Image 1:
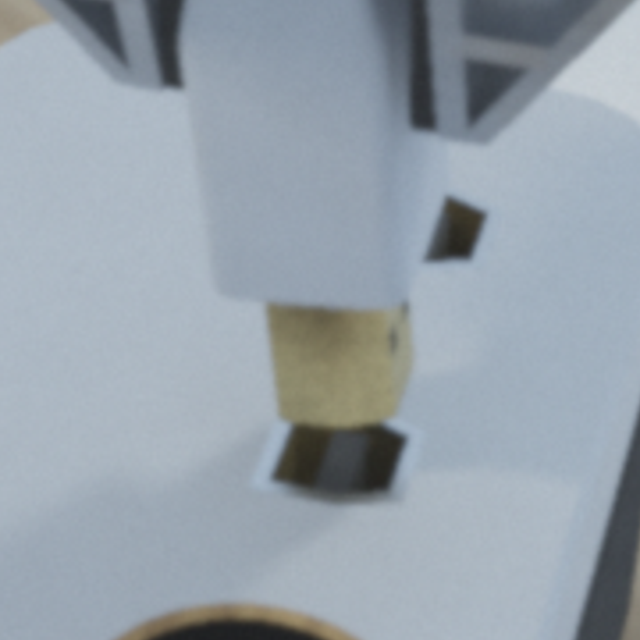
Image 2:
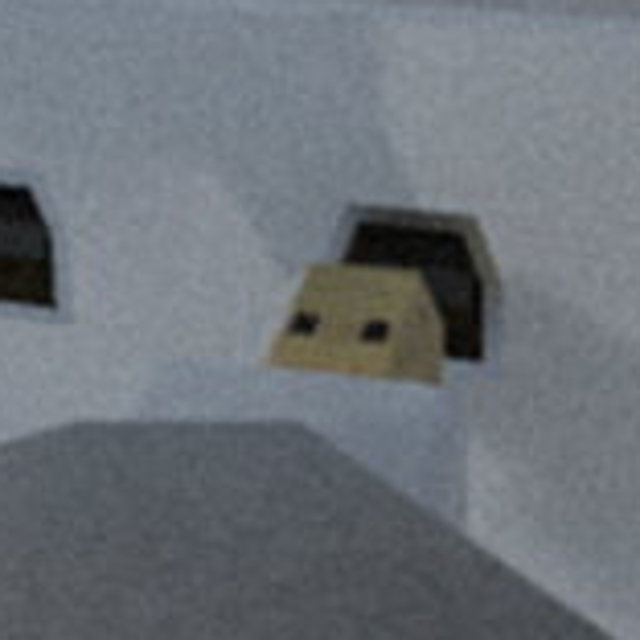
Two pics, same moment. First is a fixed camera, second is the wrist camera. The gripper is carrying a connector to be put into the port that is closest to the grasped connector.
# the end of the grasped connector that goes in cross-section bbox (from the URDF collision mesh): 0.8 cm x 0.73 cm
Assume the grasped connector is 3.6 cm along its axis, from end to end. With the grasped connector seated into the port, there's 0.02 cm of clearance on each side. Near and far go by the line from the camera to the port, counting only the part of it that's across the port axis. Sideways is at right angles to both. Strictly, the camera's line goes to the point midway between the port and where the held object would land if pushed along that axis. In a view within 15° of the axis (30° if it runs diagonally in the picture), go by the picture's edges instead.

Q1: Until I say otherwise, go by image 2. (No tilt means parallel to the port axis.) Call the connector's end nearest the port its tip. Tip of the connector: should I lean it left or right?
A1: Right.
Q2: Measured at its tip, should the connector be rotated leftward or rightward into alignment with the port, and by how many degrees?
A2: Rightward, 6°
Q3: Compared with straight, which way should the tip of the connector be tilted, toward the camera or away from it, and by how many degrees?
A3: Away from the camera, 6°
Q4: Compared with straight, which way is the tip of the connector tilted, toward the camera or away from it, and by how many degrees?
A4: Toward the camera, 6°
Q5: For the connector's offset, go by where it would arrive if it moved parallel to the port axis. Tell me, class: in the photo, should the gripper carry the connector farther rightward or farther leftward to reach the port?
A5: It should carry it farther rightward.
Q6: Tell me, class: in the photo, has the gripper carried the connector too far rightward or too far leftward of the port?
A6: It has carried it too far leftward.
